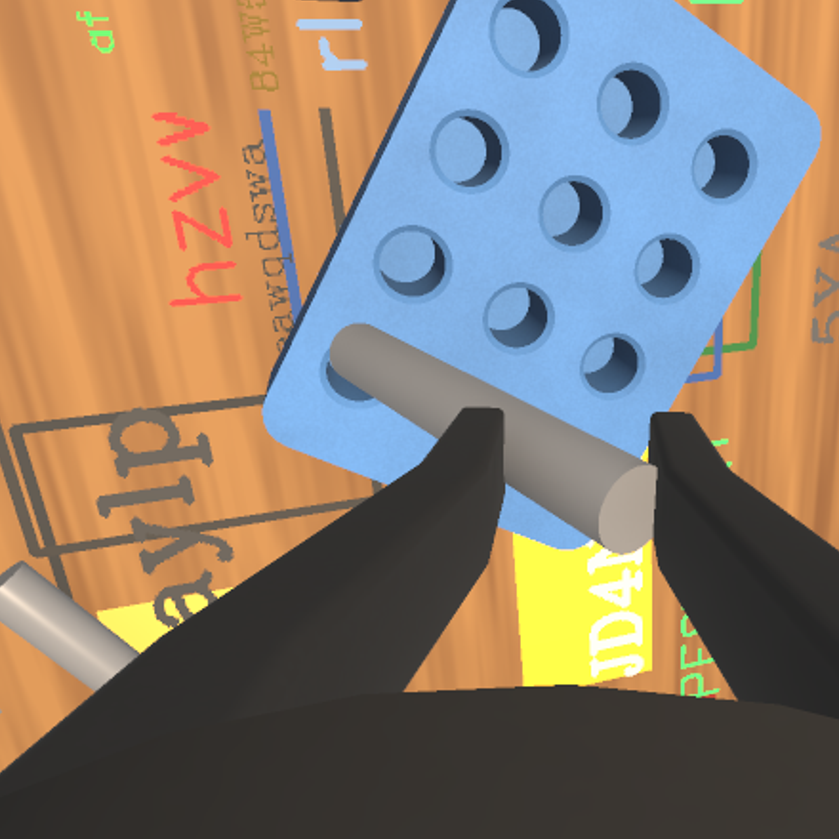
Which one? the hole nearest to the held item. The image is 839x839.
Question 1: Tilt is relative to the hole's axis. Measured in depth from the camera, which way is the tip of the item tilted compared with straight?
Toward the camera
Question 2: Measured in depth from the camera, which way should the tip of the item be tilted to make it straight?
Away from the camera
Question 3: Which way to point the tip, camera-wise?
Away from the camera.
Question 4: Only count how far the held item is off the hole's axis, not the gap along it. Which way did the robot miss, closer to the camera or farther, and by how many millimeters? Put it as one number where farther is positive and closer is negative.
-6.8 mm
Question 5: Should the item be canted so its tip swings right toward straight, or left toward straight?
Right
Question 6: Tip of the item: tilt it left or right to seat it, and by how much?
Right by 21°
